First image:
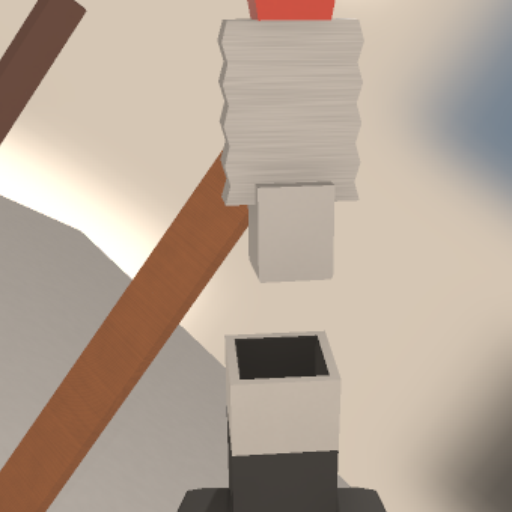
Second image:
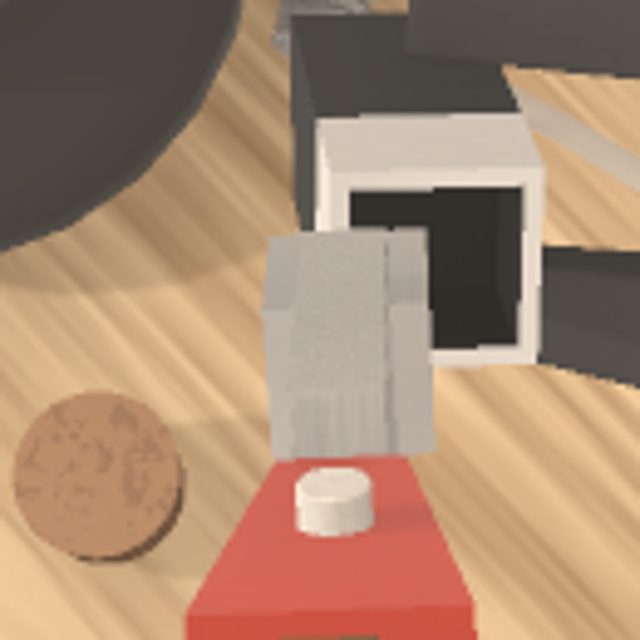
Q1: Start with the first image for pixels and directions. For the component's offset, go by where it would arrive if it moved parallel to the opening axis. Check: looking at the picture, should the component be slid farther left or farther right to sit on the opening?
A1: Farther left
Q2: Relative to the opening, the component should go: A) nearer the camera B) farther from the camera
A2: A
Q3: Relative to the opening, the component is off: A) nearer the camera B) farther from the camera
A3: B
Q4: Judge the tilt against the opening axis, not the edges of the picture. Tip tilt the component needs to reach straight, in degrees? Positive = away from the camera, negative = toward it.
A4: +6°
